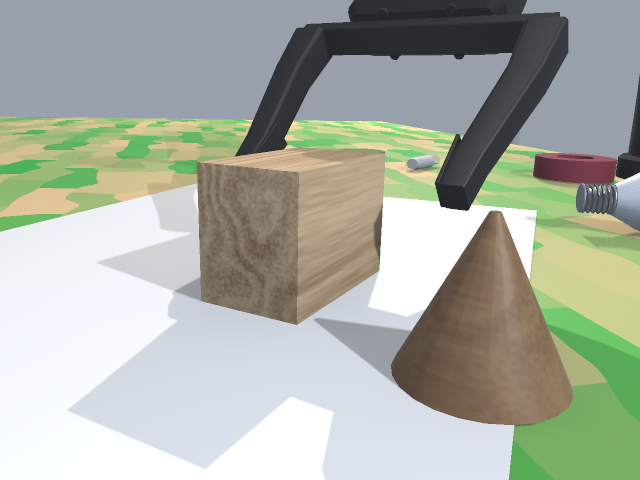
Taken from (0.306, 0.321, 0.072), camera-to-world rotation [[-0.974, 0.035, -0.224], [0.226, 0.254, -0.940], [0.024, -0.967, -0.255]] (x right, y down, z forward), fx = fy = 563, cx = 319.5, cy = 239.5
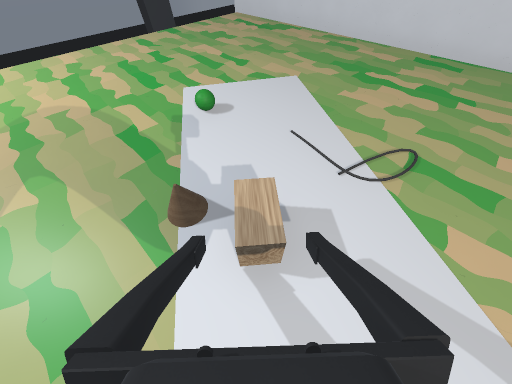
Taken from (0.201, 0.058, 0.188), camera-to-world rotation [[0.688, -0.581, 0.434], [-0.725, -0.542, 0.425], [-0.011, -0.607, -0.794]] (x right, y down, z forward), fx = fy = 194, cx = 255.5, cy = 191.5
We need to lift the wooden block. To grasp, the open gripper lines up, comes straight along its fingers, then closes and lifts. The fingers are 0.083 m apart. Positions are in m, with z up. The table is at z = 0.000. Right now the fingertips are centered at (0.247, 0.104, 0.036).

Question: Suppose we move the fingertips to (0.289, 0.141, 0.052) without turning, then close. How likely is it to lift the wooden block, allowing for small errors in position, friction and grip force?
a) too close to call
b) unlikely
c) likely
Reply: a

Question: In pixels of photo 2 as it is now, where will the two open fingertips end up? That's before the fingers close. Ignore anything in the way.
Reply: (213, 179) and (301, 176)

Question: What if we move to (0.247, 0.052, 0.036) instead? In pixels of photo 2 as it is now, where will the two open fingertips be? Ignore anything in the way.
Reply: (250, 290) and (366, 286)
